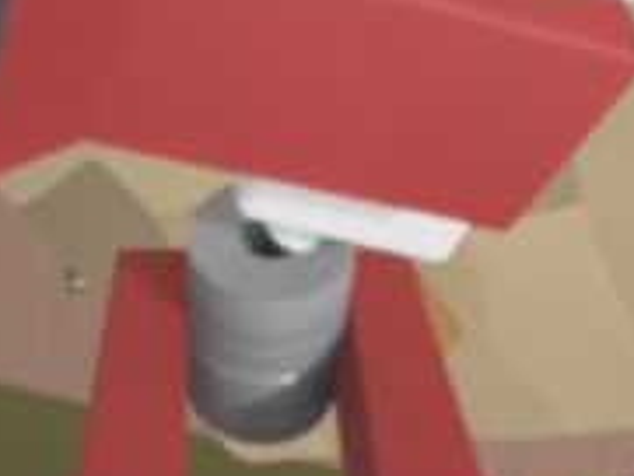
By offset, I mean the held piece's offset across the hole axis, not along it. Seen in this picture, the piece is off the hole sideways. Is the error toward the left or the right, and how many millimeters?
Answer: Toward the right, 2.1 mm
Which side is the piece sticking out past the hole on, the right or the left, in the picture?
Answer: right
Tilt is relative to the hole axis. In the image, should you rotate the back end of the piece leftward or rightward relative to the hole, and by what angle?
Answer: Leftward, 19°
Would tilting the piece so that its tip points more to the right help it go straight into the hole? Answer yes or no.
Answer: yes
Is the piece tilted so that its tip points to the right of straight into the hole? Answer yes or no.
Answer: no
